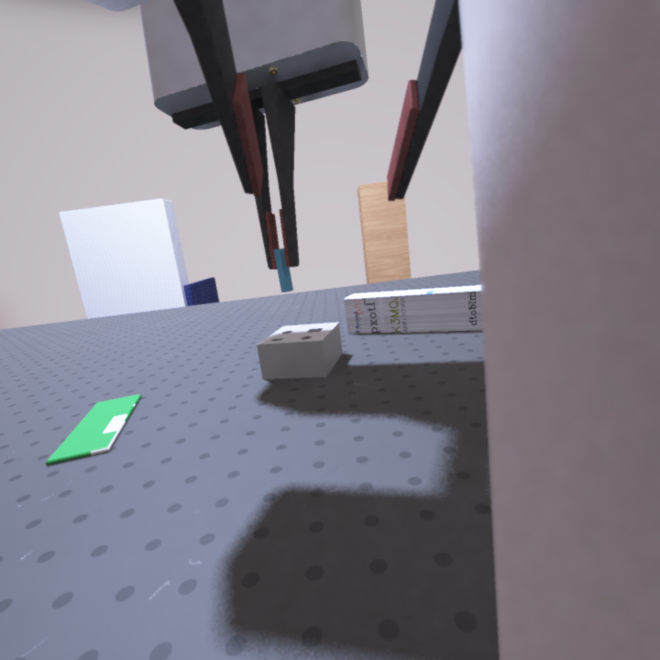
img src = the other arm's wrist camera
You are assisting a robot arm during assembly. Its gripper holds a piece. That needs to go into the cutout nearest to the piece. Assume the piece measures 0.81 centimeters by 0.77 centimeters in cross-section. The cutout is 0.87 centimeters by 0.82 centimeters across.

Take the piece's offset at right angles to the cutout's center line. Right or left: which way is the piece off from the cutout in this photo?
It's off to the right.
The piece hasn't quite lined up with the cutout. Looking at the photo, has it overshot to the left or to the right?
It has overshot to the right.
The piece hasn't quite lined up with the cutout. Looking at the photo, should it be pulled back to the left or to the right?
It should be pulled back to the left.
